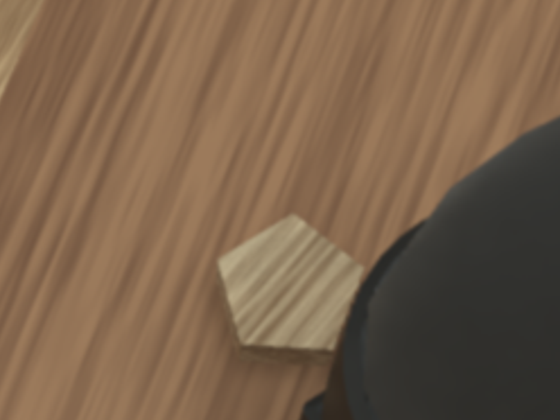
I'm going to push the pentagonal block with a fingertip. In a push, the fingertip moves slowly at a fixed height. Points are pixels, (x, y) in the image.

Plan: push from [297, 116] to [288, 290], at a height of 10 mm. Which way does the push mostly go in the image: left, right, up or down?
down

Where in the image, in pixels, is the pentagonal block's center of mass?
[287, 296]

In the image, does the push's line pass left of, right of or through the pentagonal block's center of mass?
Through it

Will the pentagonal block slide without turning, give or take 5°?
Yes
